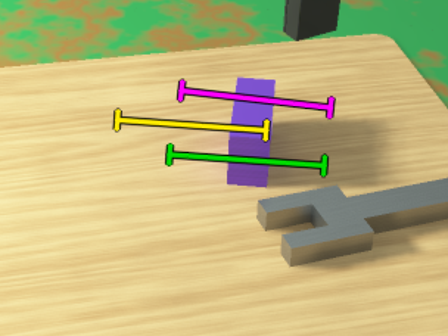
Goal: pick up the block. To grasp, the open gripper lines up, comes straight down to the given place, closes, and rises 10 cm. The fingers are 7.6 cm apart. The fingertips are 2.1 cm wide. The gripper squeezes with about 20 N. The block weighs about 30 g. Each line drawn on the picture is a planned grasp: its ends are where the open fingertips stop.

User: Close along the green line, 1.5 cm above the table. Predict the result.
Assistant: It's held firmly, and lifts cleanly.
